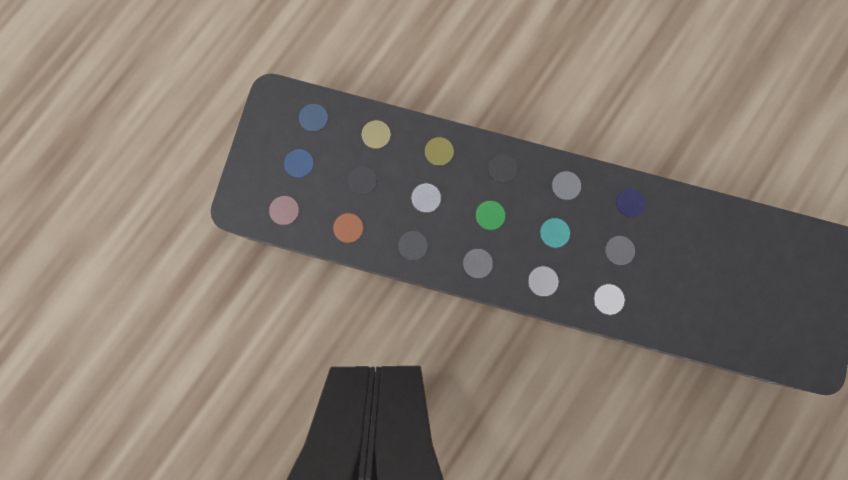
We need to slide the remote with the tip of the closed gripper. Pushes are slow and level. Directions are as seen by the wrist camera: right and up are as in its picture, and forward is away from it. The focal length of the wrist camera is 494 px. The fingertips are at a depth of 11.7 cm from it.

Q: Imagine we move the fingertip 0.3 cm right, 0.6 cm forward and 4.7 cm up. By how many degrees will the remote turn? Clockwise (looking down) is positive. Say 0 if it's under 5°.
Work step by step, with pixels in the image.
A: The push goes from (377, 395) to (391, 199).
In the image, it goes mostly up.
The center of mass is at (531, 233). Projected to the push's height, it's at (535, 230).
The push's line passes left of the center of mass.
Pushing up, left of the center of mass, turns it clockwise.
Answer: 18
